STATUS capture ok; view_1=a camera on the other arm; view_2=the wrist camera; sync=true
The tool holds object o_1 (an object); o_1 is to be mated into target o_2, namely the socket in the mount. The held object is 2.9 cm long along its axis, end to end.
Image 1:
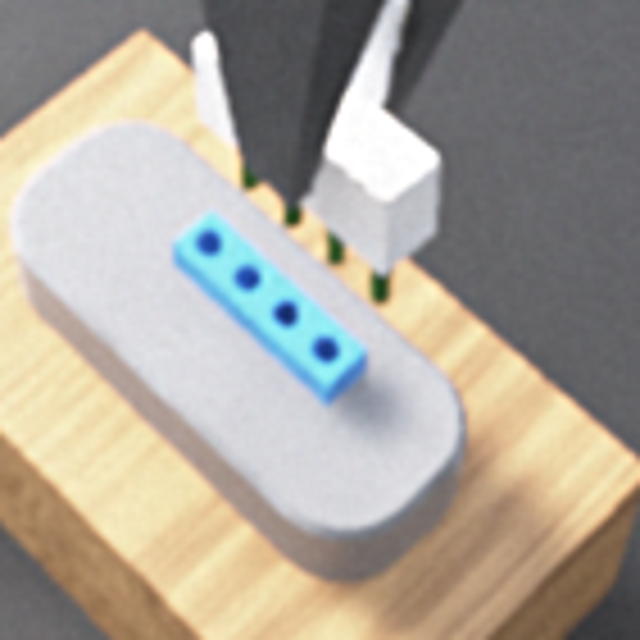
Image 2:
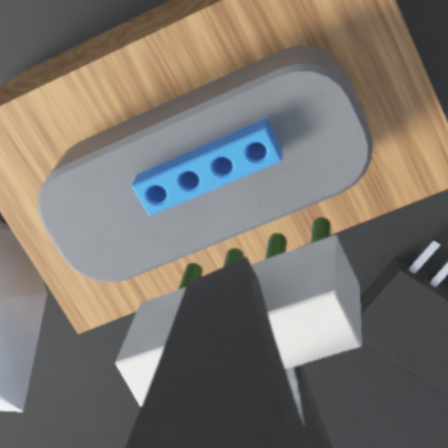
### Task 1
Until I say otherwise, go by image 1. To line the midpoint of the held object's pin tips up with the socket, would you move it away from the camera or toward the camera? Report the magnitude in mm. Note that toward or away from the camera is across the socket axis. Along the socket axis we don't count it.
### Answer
Away, 10.6 mm
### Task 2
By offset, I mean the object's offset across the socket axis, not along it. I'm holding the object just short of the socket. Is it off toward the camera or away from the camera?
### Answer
It's off toward the camera.
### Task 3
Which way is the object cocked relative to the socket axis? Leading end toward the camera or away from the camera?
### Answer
Toward
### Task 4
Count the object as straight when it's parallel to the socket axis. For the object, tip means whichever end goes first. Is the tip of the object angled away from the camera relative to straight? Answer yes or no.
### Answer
no
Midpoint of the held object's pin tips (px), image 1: [314, 237]
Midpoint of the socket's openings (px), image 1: [268, 295]
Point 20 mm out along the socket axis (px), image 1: [269, 223]
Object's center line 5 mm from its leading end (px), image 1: [314, 215]
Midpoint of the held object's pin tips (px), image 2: [256, 248]
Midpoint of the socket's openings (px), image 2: [205, 174]
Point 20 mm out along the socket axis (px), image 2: [195, 217]
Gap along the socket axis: 34.7 mm
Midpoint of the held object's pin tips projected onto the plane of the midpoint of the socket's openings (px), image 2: [262, 166]
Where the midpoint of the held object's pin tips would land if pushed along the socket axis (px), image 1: [308, 363]
